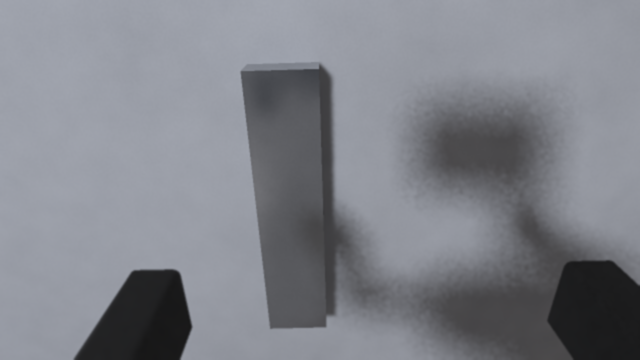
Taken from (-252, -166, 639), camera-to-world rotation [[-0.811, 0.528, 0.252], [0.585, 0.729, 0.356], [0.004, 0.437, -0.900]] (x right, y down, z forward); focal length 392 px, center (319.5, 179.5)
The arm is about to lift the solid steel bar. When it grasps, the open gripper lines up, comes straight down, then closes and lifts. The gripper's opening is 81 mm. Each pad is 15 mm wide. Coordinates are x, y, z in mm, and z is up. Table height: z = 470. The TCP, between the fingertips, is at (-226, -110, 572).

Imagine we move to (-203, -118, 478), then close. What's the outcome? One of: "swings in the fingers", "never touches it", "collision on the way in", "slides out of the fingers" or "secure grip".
secure grip

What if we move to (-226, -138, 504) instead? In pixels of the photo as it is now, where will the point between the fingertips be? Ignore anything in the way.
(303, 109)

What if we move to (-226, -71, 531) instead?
(415, 282)
